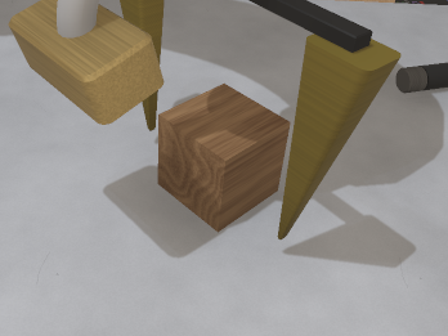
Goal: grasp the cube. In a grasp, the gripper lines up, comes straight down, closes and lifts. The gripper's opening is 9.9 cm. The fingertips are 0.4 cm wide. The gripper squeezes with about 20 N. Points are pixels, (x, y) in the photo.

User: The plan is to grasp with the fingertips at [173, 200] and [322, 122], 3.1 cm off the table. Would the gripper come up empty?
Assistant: No.
